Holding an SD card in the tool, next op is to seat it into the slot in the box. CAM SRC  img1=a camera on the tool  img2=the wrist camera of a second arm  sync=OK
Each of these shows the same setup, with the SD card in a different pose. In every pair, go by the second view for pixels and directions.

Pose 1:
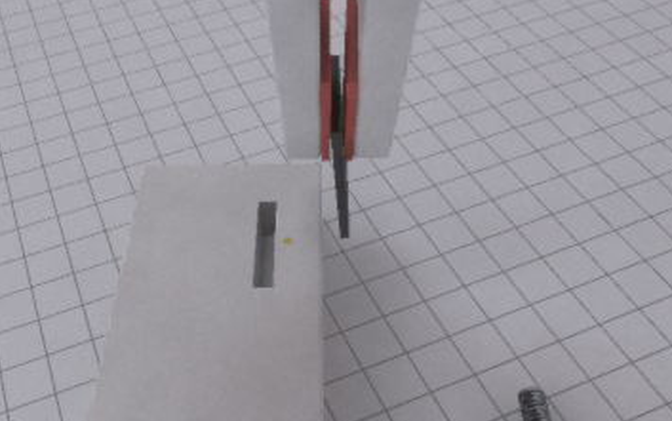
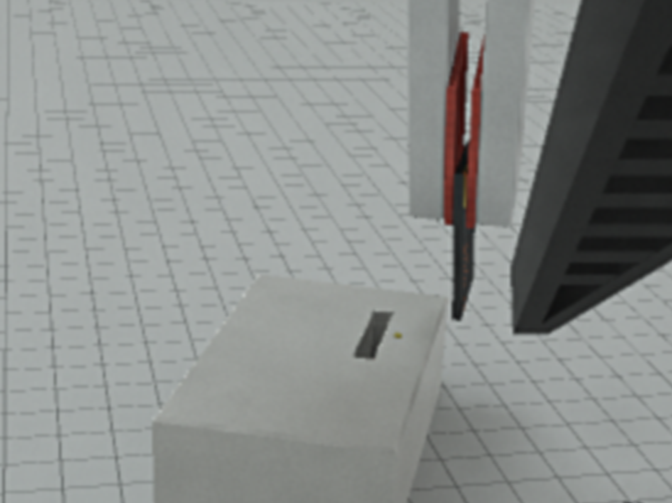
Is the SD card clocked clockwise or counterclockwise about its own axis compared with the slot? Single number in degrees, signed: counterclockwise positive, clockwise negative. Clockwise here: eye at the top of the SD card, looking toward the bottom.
0
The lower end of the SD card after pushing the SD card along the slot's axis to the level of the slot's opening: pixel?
(460, 332)
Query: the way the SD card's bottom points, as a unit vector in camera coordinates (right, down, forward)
[0.02, 0.88, 0.47]

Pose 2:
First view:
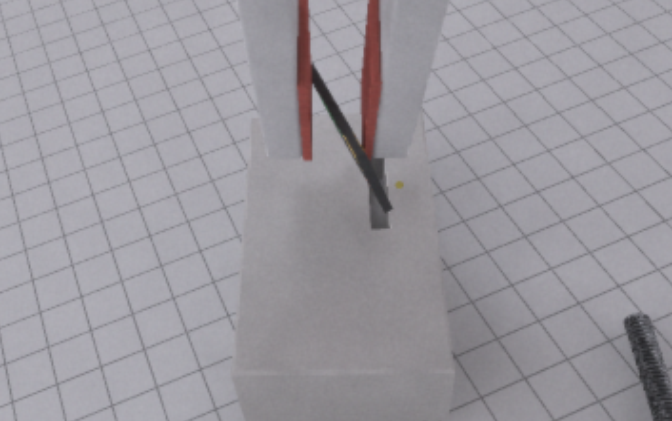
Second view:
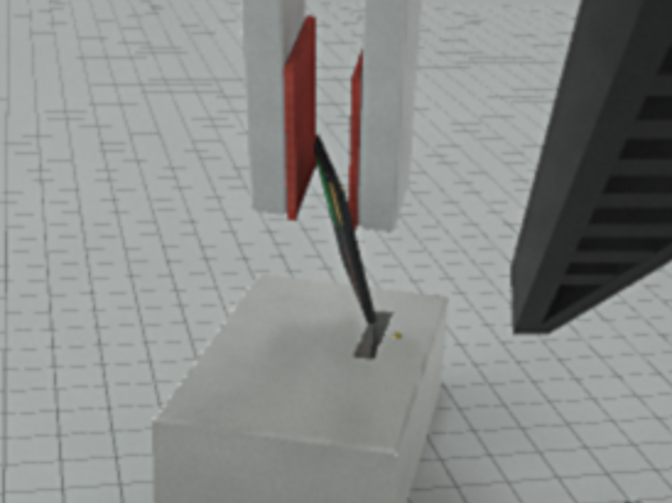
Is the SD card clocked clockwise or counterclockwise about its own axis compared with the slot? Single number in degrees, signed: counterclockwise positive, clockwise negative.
23
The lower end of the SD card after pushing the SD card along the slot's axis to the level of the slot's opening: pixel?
(356, 339)
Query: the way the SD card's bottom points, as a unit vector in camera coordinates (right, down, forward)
[0.19, 0.73, 0.66]

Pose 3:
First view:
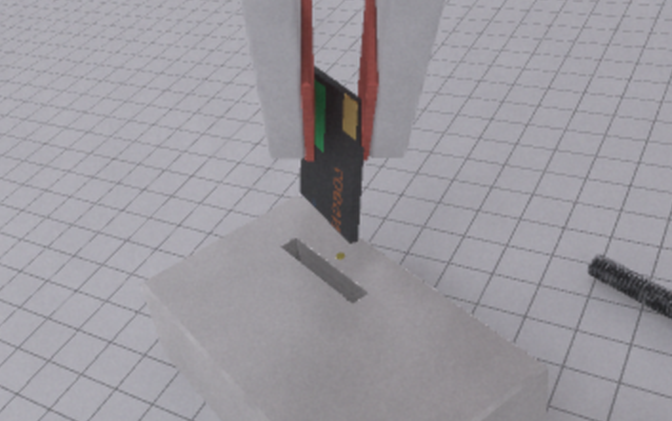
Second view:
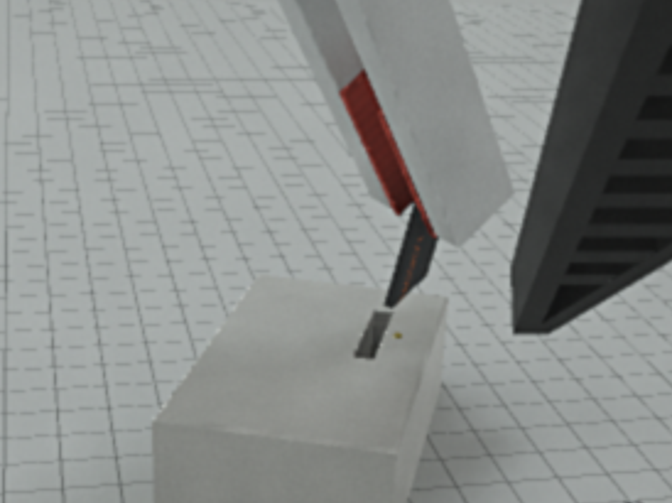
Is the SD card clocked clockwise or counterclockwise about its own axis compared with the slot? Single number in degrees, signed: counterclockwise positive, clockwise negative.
-10
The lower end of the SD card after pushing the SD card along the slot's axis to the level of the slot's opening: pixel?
(403, 330)
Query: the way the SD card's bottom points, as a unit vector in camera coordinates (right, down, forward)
[-0.25, 0.84, 0.47]

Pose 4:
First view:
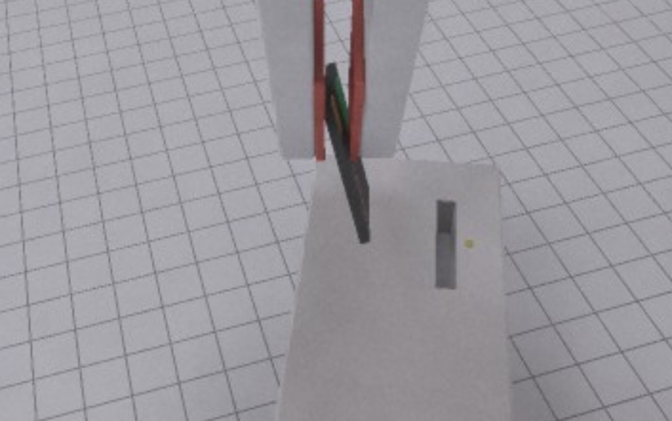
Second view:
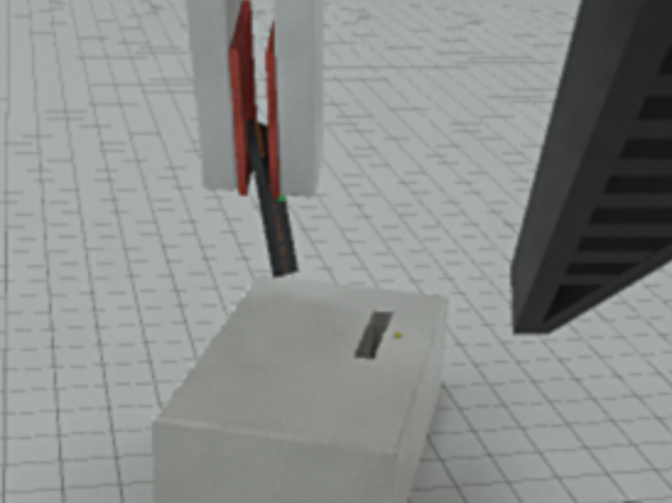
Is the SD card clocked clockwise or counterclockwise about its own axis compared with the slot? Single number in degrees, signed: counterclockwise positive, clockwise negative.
6
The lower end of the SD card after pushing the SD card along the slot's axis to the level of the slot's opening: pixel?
(284, 331)
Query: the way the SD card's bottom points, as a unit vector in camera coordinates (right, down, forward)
[0.17, 0.98, 0.13]
